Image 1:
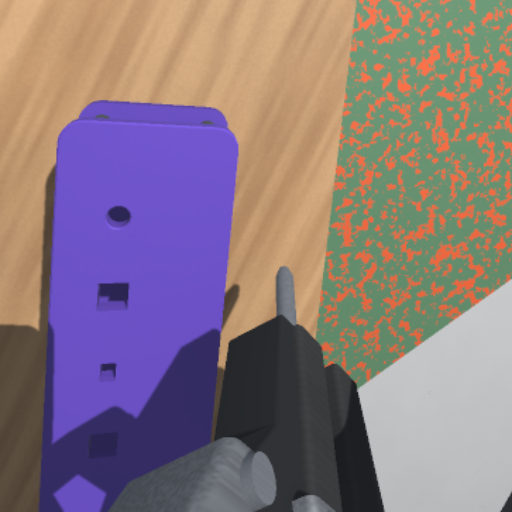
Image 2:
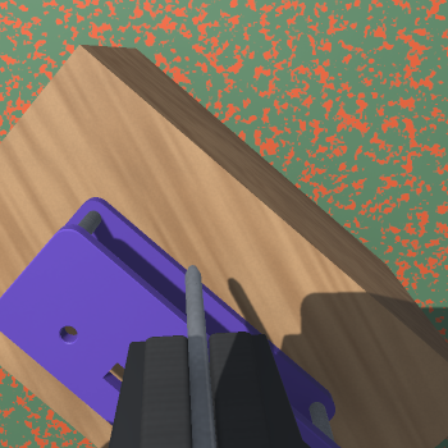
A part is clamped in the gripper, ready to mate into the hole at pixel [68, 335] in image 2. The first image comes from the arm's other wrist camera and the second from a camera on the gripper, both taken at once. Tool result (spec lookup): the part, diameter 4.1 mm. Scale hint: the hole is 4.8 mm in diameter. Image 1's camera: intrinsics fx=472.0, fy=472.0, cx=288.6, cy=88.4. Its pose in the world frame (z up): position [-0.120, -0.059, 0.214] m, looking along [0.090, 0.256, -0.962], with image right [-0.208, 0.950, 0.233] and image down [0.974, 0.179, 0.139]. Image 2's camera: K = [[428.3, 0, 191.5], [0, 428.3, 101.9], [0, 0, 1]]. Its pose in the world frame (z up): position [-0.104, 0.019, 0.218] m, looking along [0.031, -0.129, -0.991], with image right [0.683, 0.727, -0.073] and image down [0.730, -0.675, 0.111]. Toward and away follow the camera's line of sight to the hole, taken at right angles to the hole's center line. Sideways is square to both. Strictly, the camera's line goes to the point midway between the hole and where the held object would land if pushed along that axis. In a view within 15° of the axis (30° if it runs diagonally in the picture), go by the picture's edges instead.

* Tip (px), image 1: [283, 269]
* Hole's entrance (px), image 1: [118, 217]
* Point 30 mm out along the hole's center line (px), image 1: [95, 297]
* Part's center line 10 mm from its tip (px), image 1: [285, 304]
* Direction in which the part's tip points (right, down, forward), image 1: [-0.05, -0.40, 0.92]
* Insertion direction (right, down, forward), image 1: [-0.23, -0.14, 0.96]
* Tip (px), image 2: [192, 268]
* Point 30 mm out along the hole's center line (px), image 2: [15, 432]
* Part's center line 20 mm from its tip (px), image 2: [197, 338]
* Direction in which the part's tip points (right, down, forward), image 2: [-0.05, -0.40, 0.92]
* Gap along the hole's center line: 0.5 mm
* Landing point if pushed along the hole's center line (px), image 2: [192, 267]
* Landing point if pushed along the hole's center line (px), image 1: [283, 268]
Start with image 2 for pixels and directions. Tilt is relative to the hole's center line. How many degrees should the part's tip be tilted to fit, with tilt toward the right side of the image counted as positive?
12°
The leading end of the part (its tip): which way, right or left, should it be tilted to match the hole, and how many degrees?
Right, 12°
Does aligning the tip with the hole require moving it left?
Yes
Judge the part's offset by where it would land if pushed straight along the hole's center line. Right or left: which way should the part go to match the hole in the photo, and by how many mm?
Left, 24.4 mm
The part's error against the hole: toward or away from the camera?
Toward
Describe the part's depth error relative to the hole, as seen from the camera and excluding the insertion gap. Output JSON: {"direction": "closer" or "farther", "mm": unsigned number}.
{"direction": "closer", "mm": 31.0}
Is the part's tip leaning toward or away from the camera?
It's leaning toward the camera.
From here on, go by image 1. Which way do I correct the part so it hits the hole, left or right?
left
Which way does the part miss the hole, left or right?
right
